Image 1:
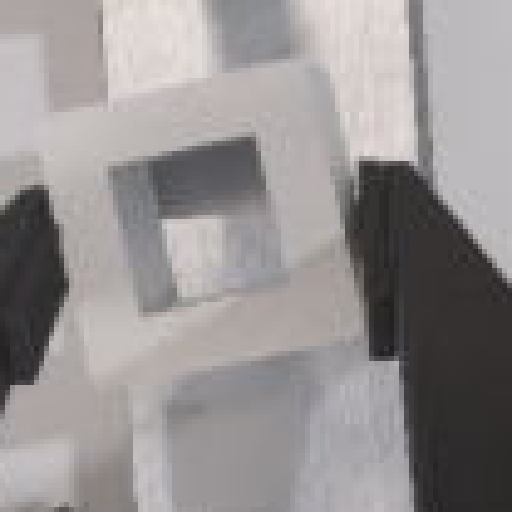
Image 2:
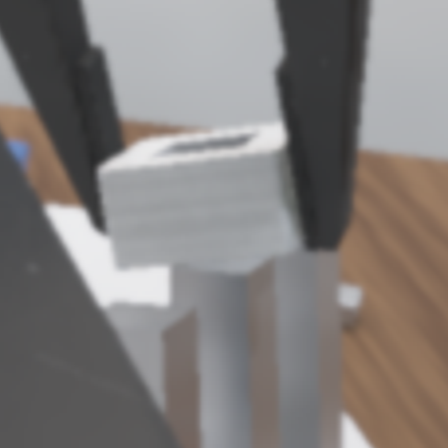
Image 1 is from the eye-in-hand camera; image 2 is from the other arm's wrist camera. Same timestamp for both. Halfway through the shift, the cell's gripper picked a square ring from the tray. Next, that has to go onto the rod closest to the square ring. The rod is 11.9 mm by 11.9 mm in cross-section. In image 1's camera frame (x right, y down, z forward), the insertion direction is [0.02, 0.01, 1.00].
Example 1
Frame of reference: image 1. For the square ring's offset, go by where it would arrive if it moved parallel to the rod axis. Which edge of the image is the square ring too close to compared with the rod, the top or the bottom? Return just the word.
bottom
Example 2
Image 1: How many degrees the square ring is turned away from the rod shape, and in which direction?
8.7° counterclockwise
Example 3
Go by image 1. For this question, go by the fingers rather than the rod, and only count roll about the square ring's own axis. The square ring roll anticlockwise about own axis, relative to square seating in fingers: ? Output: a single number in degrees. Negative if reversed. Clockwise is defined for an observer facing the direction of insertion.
+8.7
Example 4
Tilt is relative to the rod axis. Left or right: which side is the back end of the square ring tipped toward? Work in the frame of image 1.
Left
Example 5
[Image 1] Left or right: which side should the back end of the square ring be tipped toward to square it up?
Right
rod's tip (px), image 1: (207, 158)
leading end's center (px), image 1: (231, 217)
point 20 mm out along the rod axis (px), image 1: (184, 157)
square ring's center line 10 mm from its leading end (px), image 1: (207, 223)
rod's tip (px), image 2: (222, 261)
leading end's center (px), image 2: (221, 243)
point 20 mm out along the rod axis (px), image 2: (217, 124)
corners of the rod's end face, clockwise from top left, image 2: (168, 268), (198, 249), (274, 254), (246, 273)
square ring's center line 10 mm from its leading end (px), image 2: (210, 173)
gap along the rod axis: 4 mm
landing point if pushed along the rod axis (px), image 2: (222, 272)
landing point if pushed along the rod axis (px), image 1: (234, 215)
